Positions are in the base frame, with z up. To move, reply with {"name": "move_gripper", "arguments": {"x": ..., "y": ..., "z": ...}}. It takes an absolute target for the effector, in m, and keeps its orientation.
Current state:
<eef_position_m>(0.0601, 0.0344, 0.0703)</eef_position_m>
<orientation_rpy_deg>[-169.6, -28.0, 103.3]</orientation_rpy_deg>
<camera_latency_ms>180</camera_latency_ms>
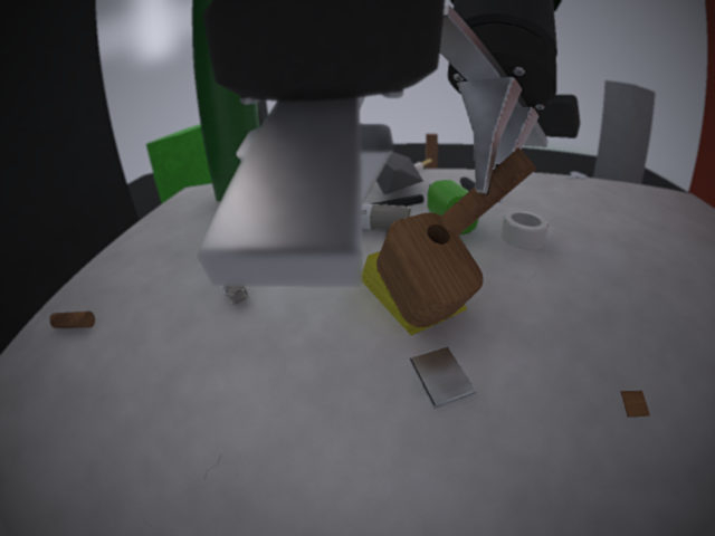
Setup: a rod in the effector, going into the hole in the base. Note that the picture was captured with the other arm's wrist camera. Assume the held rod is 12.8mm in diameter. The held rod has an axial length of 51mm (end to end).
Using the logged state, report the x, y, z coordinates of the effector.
(0.0601, 0.0344, 0.0703)
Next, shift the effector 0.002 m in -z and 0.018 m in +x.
{"name": "move_gripper", "arguments": {"x": 0.0781, "y": 0.0344, "z": 0.0683}}
